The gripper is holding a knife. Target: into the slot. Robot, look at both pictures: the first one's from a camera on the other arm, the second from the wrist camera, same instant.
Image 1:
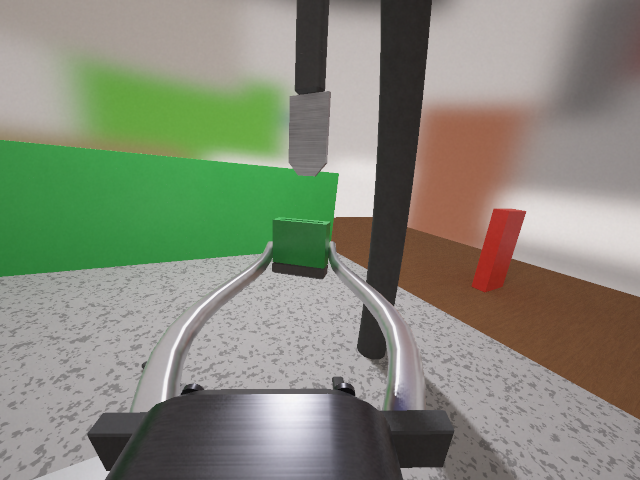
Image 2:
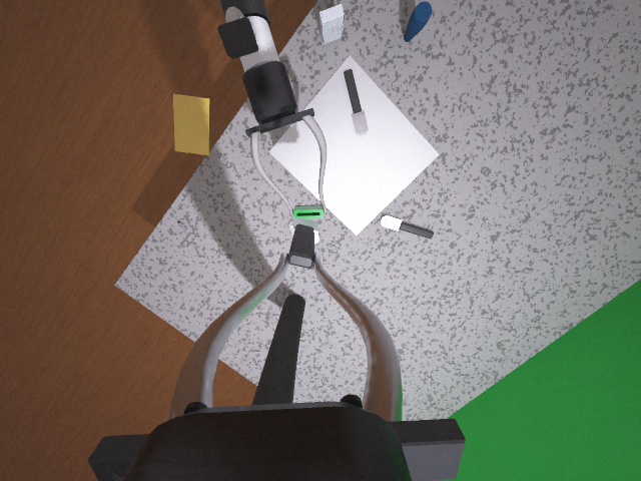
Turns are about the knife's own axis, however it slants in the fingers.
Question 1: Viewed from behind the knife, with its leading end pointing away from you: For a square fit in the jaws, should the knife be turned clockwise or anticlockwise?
Anticlockwise
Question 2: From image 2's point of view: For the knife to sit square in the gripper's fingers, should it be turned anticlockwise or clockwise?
Anticlockwise
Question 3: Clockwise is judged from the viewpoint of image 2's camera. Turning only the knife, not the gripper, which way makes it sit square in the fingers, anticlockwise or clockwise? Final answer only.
Anticlockwise
